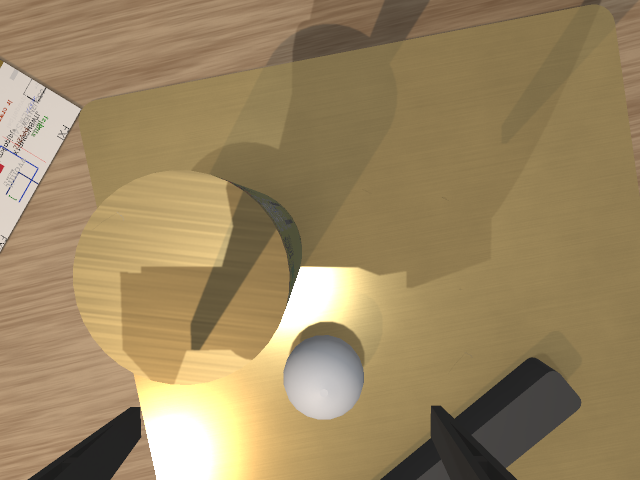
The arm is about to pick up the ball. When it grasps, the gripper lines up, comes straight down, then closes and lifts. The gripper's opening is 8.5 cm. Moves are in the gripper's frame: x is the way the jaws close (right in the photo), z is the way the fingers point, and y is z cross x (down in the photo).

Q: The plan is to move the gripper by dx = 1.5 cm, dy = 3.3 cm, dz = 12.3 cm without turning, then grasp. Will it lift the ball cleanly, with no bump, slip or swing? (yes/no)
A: yes

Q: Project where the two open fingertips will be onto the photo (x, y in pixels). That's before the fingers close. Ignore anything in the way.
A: [255, 375] and [400, 375]

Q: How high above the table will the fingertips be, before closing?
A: 1.0 cm
